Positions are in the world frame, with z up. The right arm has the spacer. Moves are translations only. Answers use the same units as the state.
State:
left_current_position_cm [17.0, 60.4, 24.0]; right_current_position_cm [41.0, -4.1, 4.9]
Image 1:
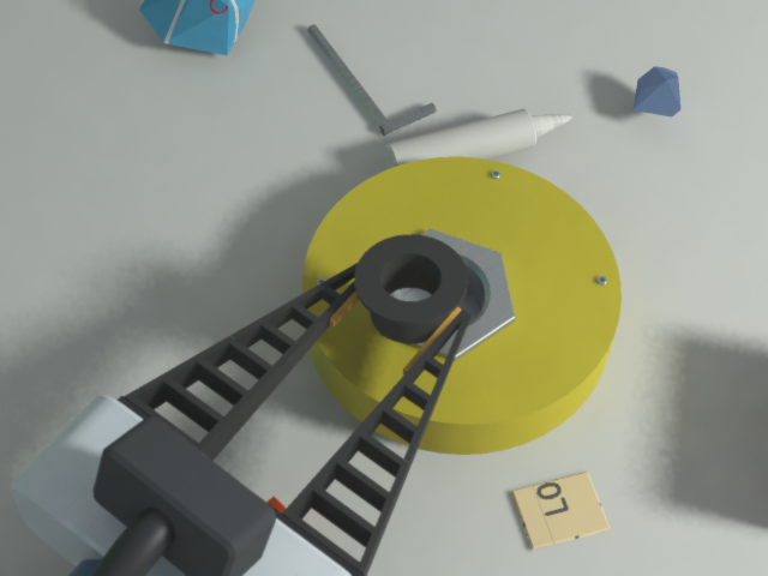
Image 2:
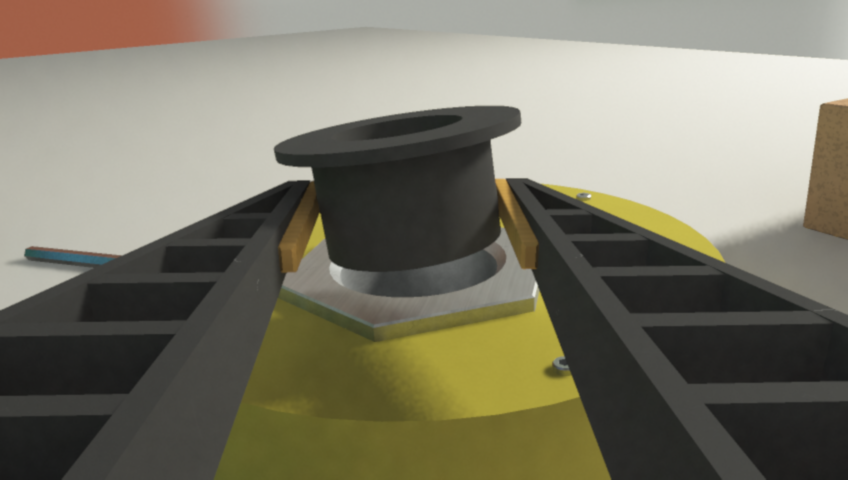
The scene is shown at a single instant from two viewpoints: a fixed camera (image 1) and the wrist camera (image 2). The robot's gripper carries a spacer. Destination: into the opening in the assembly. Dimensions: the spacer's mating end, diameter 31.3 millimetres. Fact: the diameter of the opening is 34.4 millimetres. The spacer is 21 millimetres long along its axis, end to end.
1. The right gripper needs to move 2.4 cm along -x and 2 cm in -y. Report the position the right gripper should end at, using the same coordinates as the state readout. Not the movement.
[38.6, -6.1, 4.9]
